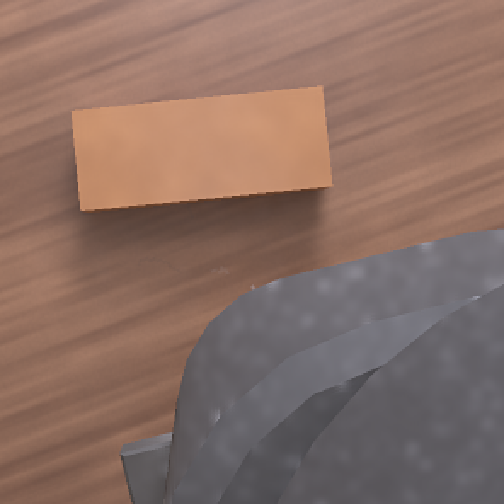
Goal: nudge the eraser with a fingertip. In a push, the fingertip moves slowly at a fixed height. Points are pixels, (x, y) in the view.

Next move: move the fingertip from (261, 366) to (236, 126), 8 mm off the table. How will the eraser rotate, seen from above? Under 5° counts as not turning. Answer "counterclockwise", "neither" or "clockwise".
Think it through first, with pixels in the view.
In the view, it goes mostly up.
The center of mass is at (201, 151).
The push's line passes right of the center of mass.
Pushing up, right of the center of mass, turns it counterclockwise.
Answer: counterclockwise
